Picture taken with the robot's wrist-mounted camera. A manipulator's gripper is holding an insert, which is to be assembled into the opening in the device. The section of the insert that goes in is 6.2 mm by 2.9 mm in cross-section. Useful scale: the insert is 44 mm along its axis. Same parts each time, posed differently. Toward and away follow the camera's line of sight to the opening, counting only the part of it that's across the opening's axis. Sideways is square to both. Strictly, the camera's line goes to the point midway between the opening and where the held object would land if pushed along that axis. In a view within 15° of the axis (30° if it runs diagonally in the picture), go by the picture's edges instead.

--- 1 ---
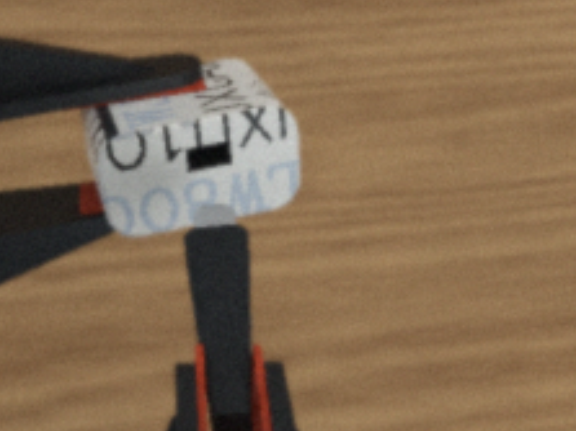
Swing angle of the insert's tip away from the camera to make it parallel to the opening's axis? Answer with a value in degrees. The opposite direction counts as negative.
3.9
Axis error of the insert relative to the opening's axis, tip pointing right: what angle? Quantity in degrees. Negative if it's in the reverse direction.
13.7
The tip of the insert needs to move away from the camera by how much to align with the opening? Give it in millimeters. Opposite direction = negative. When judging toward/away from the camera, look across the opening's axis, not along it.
-3.3
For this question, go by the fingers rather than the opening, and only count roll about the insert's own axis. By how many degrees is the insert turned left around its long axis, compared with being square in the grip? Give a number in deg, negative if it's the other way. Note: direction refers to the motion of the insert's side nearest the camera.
5.3

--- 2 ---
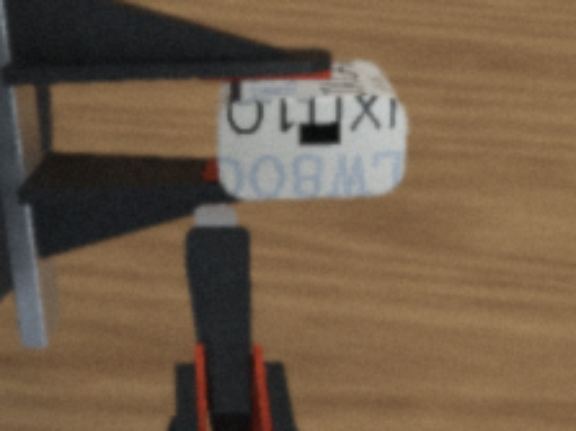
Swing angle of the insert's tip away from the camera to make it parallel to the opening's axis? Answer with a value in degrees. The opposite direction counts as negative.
14.3
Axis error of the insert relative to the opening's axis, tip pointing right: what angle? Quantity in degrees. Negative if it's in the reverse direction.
-2.1
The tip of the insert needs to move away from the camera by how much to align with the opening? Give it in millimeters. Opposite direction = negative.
-1.7
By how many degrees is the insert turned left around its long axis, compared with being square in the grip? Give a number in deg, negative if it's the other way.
0.0

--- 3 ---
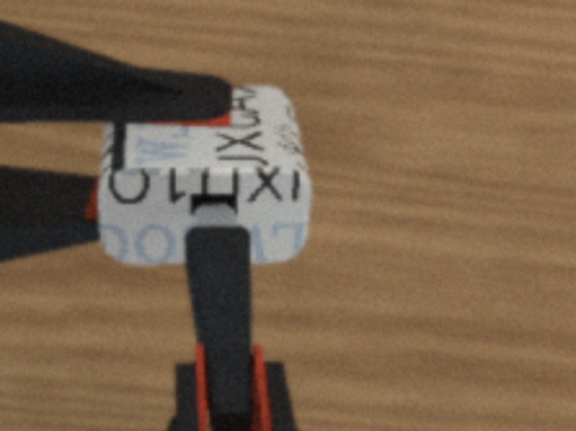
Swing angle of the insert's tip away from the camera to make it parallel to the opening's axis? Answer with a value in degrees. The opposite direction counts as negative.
0.0
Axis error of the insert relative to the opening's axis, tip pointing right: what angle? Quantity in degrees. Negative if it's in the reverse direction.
0.0
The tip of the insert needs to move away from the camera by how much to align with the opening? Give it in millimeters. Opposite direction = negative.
0.0
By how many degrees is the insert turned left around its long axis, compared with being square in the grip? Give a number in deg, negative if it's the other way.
0.0

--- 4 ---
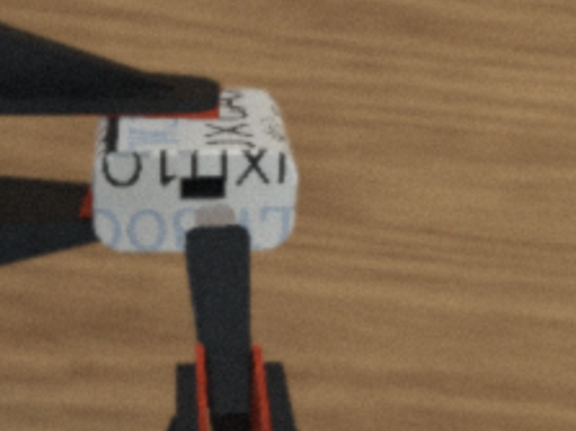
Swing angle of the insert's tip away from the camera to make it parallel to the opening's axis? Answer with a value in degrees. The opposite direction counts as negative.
7.0
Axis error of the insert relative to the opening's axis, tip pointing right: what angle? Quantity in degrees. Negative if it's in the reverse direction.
1.2
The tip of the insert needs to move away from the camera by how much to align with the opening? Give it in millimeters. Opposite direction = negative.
0.0
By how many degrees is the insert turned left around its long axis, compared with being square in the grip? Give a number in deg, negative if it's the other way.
2.6

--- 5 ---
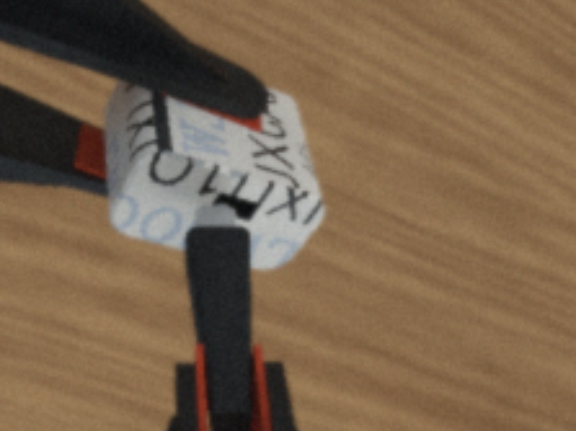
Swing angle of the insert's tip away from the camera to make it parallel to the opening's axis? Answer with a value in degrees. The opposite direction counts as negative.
-9.0
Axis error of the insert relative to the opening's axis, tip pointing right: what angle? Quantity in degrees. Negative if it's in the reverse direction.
2.5
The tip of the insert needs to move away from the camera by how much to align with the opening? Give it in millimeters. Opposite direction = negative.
2.0
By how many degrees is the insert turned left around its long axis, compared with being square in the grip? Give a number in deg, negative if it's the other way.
0.0
